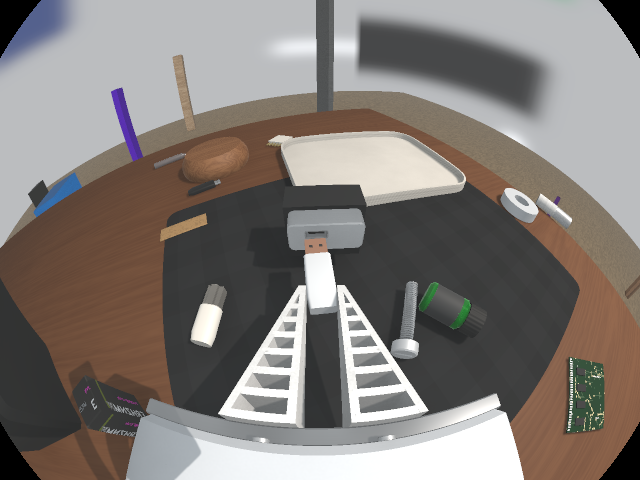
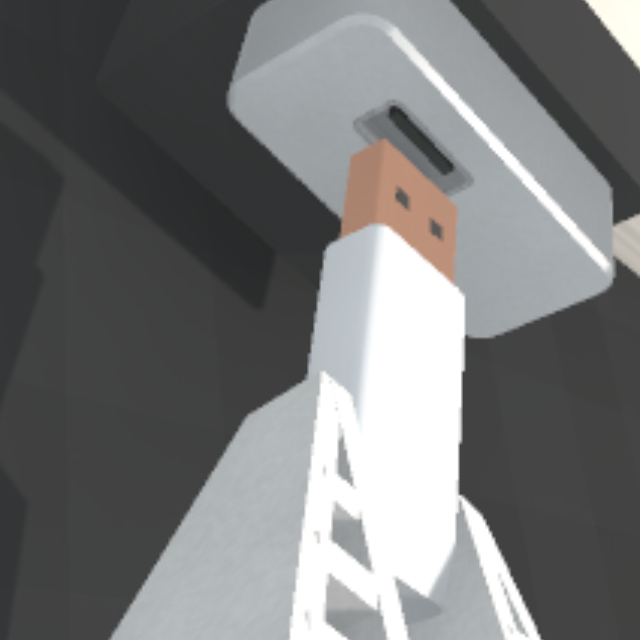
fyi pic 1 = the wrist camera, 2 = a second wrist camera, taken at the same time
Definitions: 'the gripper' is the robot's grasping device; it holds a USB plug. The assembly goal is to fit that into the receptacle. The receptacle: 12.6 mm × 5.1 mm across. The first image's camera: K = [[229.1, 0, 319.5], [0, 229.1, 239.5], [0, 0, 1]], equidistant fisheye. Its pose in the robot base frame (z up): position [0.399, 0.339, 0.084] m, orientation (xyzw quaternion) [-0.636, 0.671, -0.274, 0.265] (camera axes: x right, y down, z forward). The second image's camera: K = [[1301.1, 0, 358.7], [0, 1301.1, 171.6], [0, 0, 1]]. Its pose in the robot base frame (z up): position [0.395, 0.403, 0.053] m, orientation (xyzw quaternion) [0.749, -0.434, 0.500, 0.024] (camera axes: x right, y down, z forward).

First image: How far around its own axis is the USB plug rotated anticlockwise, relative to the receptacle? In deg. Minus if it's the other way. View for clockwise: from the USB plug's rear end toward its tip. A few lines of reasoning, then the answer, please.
Across its tip, its midline runs from (304, 242) to (325, 240)
Matched to the receptacle, that would run from (304, 242) to (325, 240)
So it's rolled about 0°
So: 0
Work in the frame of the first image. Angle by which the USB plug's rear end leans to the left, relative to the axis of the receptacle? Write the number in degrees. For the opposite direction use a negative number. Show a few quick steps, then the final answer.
Tip at (314, 241)
30 mm back along its center line: (320, 285)
If it were straight, that would be at (317, 285)
The difference has a component of 3.4 px to the right
At about 2.08 px/mm, that's 3.4 / 2.08 = 1.6 mm
Its rear end leans asin(1.6 / 30) = 3° that way, so its tip points to the left
So: -3
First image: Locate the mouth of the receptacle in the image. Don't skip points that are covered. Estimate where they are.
(316, 234)
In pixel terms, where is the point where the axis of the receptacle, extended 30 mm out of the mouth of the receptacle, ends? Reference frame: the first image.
(318, 276)
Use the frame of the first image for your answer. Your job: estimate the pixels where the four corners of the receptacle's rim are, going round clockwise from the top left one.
(305, 232), (327, 231), (327, 237), (306, 238)
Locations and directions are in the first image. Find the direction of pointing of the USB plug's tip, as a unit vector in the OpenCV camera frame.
[-0.10, -0.71, 0.70]
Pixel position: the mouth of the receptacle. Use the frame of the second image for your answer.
(413, 153)
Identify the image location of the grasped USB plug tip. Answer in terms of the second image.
(405, 181)
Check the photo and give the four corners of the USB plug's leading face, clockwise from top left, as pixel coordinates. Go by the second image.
(349, 154), (384, 136), (459, 206), (423, 223)
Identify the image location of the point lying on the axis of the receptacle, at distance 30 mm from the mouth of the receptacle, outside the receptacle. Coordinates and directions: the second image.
(381, 382)
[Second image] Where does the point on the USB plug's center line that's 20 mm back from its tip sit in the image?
(390, 340)
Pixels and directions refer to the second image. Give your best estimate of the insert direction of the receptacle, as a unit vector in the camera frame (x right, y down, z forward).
[0.12, -0.67, 0.73]
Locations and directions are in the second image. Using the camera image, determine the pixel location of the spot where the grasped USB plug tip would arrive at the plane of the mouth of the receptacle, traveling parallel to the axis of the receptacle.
(410, 145)
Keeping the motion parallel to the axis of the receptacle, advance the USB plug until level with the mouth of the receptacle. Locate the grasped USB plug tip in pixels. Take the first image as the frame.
(314, 234)
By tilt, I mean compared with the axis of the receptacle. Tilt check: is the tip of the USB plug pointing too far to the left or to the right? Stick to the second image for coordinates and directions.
left
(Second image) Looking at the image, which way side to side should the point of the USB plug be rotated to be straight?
Right
